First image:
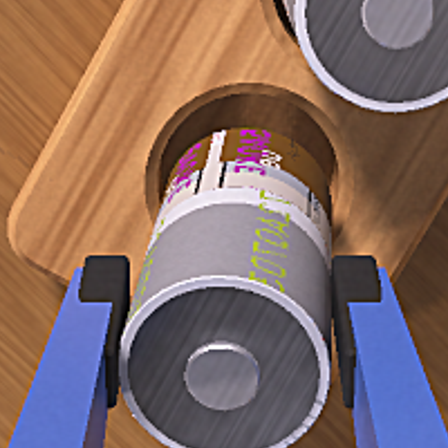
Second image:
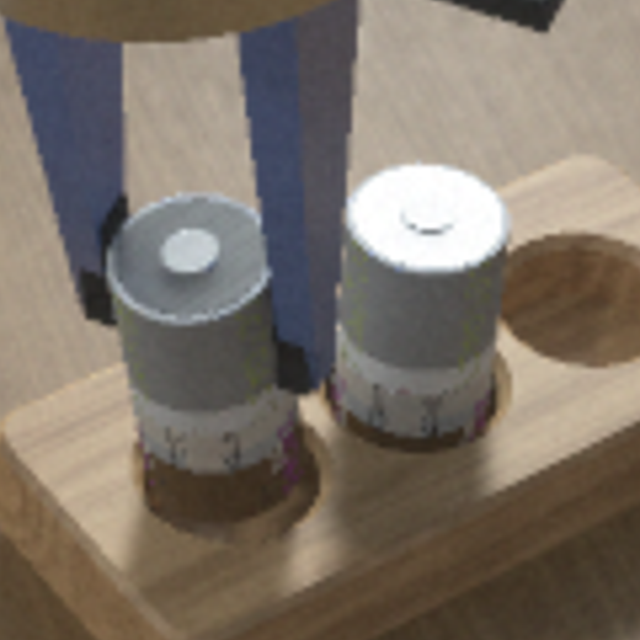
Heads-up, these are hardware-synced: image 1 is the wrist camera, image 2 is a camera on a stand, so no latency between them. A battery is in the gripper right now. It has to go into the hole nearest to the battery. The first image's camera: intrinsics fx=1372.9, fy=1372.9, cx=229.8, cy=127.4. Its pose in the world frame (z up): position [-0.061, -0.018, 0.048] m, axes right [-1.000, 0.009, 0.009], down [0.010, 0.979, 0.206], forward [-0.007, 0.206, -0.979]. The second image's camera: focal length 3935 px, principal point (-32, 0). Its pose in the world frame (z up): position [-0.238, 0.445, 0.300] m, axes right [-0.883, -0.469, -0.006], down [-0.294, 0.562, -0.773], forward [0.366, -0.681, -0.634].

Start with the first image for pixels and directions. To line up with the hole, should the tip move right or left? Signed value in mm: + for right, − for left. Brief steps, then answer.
Tip at (248, 205), hole at (248, 185)
Gap along the axis ≈ 3.7 mm
Pushed straight in, it lands at (247, 199)
Its miss has a component of 1.3 px left
Scale that way ≈ 6.35 px/mm
Offset = 1.3 / 6.35 = 0.2 mm
Final answer: 0.2
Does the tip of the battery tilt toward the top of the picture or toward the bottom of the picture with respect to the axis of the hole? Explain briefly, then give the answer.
Tip at (248, 205)
50 mm back along its center line: (223, 373)
If it were straight, that would be at (257, 315)
The difference has a component of 60.7 px toward the bottom of the picture
At about 7.88 px/mm, that's 60.7 / 7.88 = 7.7 mm
Its back end leans asin(7.7 / 50) = 9° that way, so its tip points toward the top of the picture
Final answer: up
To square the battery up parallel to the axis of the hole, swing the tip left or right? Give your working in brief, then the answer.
Tip at (248, 205)
50 mm back along its center line: (223, 373)
If it were straight, that would be at (257, 315)
The difference has a component of 33.7 px left
At about 8.33 px/mm, that's 33.7 / 8.33 = 4.0 mm
Its back end leans asin(4.0 / 50) = 5° that way, so its tip points right
Final answer: left
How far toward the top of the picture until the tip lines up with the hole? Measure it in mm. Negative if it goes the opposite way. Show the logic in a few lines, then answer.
Tip at (248, 205), hole at (248, 185)
Gap along the axis ≈ 3.7 mm
Pushed straight in, it lands at (247, 199)
Its miss has a component of 13.8 px toward the bottom of the picture
Scale that way ≈ 6.16 px/mm
Offset = 13.8 / 6.16 = 2.2 mm
Final answer: 2.2
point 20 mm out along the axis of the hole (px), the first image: (252, 220)
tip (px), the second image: (225, 460)
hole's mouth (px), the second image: (231, 467)
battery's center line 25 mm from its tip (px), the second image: (208, 361)
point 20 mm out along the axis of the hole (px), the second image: (236, 379)
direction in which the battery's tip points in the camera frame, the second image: [0.15, 0.70, 0.70]
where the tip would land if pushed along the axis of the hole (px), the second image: (224, 476)
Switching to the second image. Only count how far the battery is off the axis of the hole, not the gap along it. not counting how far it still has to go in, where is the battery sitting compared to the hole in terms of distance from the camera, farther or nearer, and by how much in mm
nearer, 2.0 mm
